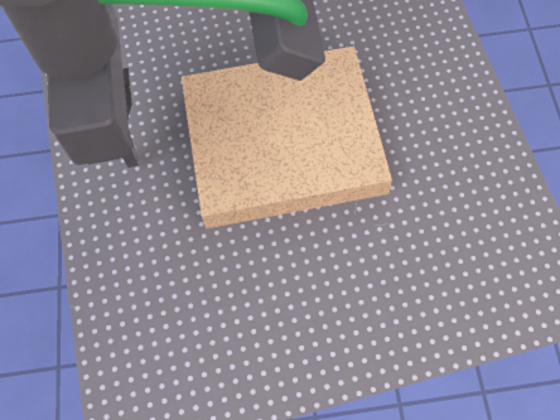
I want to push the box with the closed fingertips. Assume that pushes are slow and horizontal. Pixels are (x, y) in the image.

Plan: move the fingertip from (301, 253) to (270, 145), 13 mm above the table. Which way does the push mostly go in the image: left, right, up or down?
up

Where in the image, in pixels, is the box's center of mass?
(283, 133)

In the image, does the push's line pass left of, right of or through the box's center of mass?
Left of it

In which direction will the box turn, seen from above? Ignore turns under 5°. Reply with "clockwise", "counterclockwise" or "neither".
clockwise
